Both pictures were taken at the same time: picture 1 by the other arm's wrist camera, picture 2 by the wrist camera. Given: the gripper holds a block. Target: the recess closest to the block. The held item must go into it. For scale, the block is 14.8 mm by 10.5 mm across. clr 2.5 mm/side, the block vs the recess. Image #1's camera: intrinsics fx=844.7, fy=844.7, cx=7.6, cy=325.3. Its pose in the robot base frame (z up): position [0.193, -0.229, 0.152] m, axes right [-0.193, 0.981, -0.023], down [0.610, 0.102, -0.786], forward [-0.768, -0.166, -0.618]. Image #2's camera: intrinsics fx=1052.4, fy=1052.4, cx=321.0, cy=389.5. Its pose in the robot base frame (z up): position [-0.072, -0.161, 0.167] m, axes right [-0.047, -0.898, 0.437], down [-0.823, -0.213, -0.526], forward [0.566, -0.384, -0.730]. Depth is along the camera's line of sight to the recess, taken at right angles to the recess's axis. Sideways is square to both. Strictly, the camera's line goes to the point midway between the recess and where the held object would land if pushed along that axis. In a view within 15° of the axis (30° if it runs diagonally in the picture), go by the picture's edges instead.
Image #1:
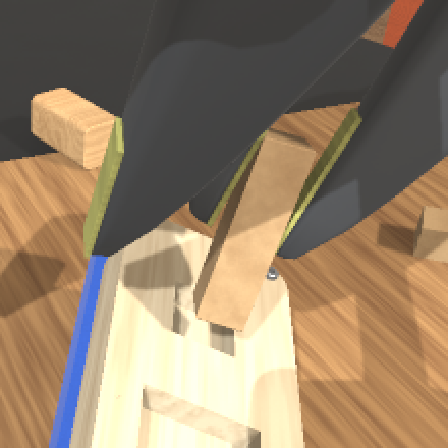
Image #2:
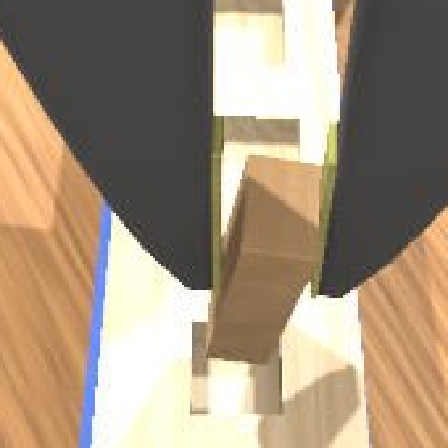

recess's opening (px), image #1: [204, 318]
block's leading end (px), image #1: [216, 312]
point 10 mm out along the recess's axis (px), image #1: [225, 286]
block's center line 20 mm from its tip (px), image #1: [249, 229]
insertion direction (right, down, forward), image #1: [-0.33, 0.70, 0.64]
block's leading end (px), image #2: [238, 321]
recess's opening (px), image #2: [236, 367]
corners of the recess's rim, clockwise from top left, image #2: [192, 321], [280, 322], [283, 415], [190, 415]
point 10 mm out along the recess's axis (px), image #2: [237, 331]
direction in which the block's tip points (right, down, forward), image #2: [-0.22, 0.33, 0.92]
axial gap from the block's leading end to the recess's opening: 6 mm
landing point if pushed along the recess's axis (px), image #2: [237, 343]
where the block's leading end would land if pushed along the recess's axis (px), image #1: [203, 331]

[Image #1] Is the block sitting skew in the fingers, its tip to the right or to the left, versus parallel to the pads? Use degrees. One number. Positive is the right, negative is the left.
8

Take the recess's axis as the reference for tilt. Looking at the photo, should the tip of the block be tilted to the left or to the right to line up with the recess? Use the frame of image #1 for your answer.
To the left.

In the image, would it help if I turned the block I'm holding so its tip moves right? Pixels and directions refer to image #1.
No

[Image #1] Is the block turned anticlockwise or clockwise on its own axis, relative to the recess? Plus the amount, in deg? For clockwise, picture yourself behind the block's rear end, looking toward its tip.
clockwise, 3°

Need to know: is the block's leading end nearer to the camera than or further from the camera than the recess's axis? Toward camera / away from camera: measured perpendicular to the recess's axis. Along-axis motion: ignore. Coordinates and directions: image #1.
nearer

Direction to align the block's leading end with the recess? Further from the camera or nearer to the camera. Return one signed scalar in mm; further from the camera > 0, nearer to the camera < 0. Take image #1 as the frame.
5

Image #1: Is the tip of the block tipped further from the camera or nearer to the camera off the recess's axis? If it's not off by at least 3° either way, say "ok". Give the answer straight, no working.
nearer

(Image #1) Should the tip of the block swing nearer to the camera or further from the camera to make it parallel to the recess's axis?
further
